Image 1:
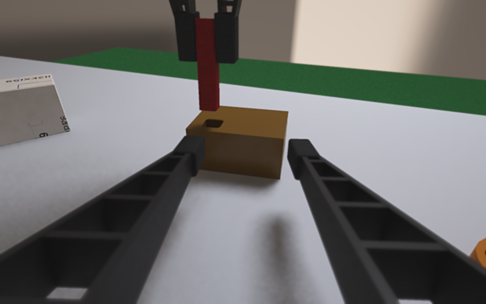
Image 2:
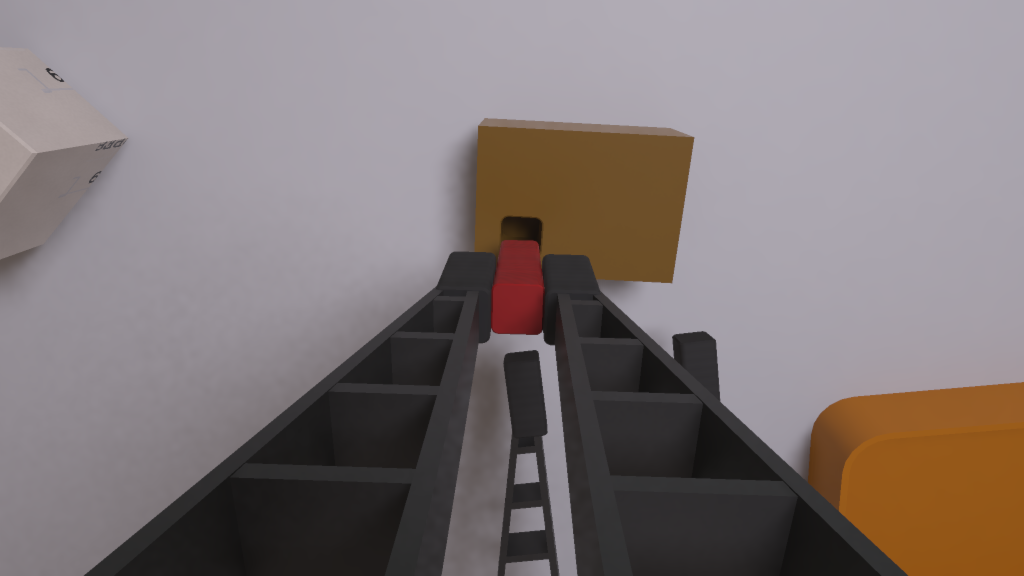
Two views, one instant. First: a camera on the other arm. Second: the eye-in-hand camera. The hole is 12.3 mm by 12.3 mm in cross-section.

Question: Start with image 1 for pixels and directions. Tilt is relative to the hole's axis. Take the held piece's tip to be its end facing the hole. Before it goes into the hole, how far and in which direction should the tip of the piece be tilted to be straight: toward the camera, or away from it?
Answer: 5° away from the camera
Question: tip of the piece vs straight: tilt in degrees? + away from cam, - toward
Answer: -5°
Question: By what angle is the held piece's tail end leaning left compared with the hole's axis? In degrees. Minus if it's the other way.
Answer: -2
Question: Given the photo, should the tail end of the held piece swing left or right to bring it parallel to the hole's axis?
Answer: left
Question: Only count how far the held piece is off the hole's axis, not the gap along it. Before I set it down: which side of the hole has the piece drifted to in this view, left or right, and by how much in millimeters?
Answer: Left, 1.2 millimeters
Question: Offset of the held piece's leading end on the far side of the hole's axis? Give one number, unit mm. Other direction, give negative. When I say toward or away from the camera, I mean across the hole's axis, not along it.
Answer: -3.0
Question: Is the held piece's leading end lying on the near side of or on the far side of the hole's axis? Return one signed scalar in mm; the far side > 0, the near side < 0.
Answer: -3.0
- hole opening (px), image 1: (212, 123)
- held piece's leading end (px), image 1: (209, 108)
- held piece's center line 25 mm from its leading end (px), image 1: (208, 66)
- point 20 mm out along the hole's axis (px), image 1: (210, 93)
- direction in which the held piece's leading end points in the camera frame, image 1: [-0.02, 0.90, 0.43]
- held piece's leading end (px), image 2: (519, 258)
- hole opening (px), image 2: (520, 237)
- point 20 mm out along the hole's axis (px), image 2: (520, 257)
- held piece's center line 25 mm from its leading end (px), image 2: (518, 279)
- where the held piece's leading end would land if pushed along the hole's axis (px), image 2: (519, 247)
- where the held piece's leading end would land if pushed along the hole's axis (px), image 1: (210, 125)
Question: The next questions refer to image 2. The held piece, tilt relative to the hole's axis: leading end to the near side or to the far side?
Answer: far side
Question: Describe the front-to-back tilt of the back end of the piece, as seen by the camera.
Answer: Leaning toward the camera
